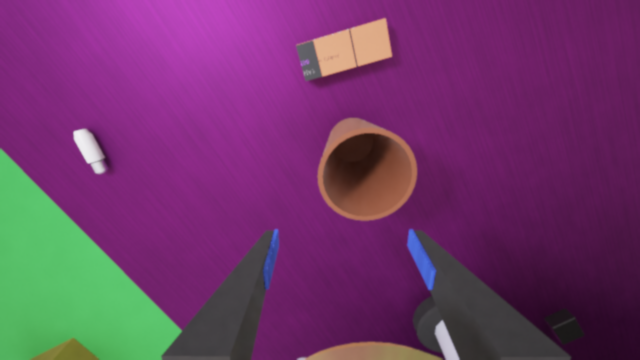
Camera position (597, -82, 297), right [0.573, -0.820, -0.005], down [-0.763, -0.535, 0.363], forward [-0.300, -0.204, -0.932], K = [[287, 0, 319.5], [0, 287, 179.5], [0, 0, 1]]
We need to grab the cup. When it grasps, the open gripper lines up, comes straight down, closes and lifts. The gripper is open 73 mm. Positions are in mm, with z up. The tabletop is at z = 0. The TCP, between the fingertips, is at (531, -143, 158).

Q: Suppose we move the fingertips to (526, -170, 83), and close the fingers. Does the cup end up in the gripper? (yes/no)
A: no
